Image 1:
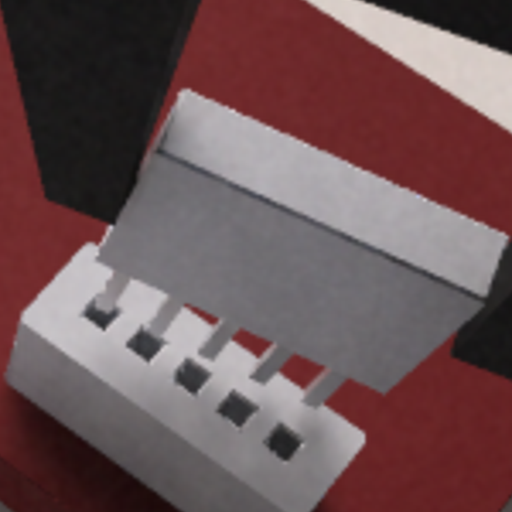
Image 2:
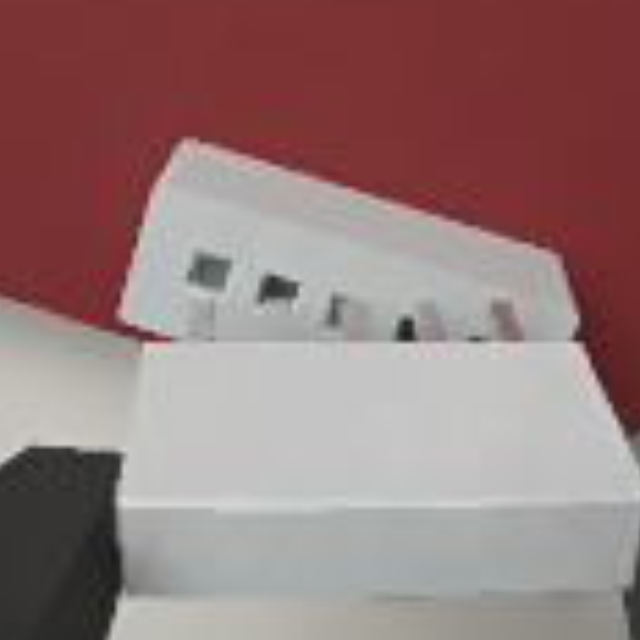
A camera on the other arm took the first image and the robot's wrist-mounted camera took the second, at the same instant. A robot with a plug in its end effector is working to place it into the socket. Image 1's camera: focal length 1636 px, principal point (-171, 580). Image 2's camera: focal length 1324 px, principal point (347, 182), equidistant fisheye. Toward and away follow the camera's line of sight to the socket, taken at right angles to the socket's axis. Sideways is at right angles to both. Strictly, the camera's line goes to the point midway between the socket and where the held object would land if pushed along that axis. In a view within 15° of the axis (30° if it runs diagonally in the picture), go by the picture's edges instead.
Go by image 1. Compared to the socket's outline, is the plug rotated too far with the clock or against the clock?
against
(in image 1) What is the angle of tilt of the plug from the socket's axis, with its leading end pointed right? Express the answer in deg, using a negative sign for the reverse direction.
-6
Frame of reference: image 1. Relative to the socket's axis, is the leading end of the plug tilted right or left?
Left
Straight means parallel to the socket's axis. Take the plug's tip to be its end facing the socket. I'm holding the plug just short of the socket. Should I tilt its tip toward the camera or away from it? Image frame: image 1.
Toward the camera.
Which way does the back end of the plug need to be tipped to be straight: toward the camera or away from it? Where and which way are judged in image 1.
The back end needs to be tipped away from the camera.
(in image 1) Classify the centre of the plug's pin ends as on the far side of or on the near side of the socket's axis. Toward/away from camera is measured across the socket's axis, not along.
Far side
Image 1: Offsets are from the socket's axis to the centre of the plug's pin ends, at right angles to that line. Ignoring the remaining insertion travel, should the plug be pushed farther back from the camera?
No.
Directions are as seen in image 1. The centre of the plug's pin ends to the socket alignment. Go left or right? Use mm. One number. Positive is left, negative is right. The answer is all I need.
0.2
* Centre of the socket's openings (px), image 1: (191, 377)
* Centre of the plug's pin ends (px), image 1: (207, 351)
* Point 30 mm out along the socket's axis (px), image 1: (288, 185)
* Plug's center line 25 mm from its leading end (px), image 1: (317, 215)
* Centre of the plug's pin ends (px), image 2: (351, 310)
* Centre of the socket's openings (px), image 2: (347, 318)
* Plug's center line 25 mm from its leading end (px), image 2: (381, 516)
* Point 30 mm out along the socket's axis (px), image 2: (321, 548)
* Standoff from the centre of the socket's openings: 2.5 mm
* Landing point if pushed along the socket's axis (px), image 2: (352, 297)
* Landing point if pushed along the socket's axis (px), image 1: (200, 364)
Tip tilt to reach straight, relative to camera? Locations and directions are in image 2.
2° away from the camera.
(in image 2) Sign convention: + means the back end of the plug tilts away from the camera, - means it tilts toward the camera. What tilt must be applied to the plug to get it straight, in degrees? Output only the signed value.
-2
